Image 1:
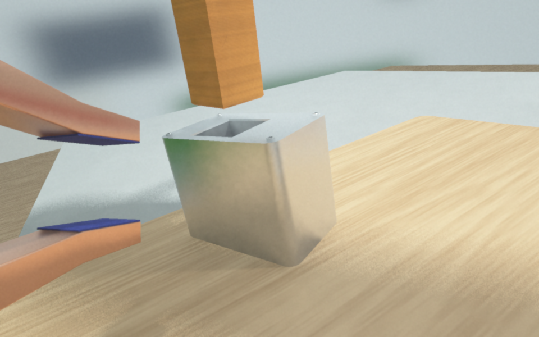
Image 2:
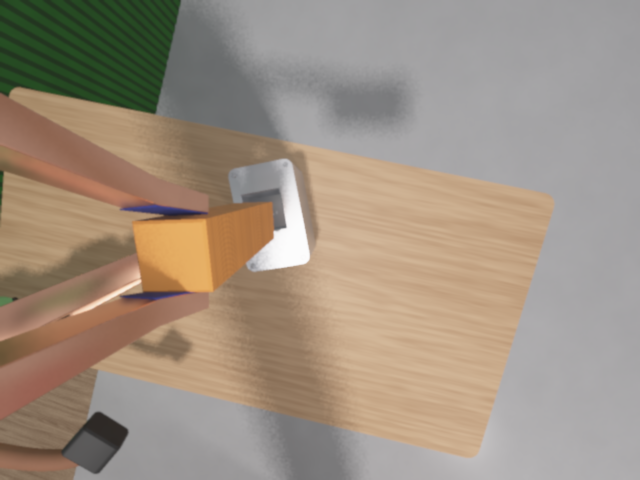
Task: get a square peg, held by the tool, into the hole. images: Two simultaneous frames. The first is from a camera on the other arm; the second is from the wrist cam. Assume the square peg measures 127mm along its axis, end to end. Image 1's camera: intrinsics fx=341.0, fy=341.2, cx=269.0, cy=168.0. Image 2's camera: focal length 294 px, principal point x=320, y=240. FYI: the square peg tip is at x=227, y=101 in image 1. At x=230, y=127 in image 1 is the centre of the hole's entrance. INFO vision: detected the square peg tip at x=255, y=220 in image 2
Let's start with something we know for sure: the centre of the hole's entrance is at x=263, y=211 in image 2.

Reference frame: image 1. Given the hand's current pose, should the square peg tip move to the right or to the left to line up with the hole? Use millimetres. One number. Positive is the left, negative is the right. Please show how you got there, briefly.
Tip at x=227, y=101, hole at x=230, y=127
Gap along the axis ≈ 16.8 mm
Pushed straight in, it lands at x=233, y=129
Its miss has a component of 3.0 px to the right
Scale that way ≈ 1.65 px/mm
Offset = 3.0 / 1.65 = 1.8 mm
Answer: 1.8

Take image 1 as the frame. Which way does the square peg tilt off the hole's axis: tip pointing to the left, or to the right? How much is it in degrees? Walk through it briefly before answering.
Tip at x=227, y=101
30 mm back along its center line: x=219, y=46
If it were straight, that would be at x=216, y=47
The difference has a component of 2.8 px to the right
At about 1.83 px/mm, that's 2.8 / 1.83 = 1.5 mm
Its tail end leans asin(1.5 / 30) = 3° that way, so its tip points to the left
Answer: 3 degrees left

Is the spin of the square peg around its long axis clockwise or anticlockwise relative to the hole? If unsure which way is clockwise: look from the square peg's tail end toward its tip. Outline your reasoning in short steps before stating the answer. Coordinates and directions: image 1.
Across its tip, its midline runs from x=208, y=106 to x=245, y=96
Matched to the hole, that would run from x=210, y=107 to x=243, y=95
So it's rolled about 9° clockwise
Answer: clockwise

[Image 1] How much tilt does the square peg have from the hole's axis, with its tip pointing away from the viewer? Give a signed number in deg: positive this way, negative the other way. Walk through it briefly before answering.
If it were straight, the square peg would be seen about 82° from end-on
It's seen about 79° from end-on
Its tail end leans 82 - 79 = 3° toward the viewer, so its tip points away from the viewer
Answer: 3

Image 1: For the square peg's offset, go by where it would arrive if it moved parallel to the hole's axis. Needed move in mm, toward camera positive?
-7.1 mm

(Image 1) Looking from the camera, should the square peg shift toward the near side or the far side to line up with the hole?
Far side
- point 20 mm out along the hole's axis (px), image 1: x=223, y=94
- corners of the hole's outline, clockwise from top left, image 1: x=191, y=135, x=228, y=119, x=268, y=119, x=232, y=136
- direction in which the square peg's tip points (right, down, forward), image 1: [0.11, 0.91, 0.39]
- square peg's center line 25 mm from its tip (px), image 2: x=246, y=224
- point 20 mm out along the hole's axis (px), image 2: x=257, y=212
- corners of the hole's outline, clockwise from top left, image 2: x=241, y=196, x=278, y=188, x=286, y=227, x=248, y=234
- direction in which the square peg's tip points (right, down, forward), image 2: [0.05, -0.18, 0.98]
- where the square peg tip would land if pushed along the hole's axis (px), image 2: x=261, y=219
